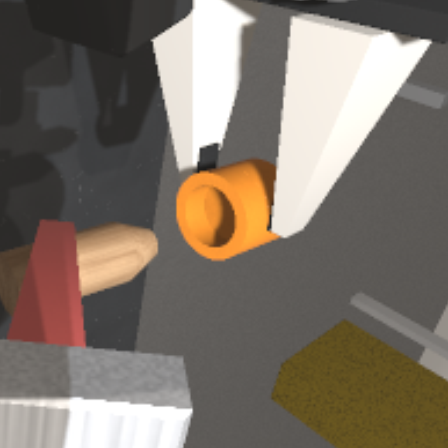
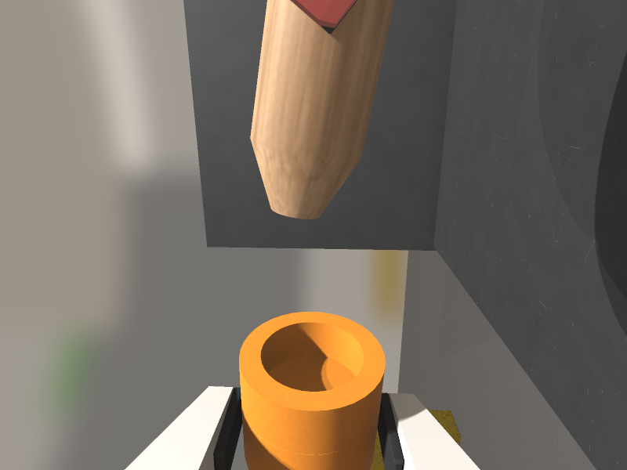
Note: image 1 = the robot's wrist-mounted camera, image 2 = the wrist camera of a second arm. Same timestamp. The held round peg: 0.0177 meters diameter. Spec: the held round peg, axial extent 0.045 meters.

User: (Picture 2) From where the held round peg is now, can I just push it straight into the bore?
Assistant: No. Swing the held round peg's rear end 8 deg left and 5 deg towards the camera, pivoting on its tip. Move the held round peg 3.7 mm right. Then slide it straight in.
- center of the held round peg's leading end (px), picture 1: [149, 242]
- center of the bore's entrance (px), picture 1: [209, 216]
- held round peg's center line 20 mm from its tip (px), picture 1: [89, 260]
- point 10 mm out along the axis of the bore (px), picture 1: [187, 223]
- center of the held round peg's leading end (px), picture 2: [295, 211]
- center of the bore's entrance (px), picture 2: [312, 352]
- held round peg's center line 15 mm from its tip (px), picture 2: [311, 118]
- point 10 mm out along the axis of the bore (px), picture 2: [313, 309]
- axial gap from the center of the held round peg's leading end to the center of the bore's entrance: 29.8 mm
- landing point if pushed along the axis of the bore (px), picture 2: [293, 355]
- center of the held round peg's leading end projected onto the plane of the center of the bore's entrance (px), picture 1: [218, 218]
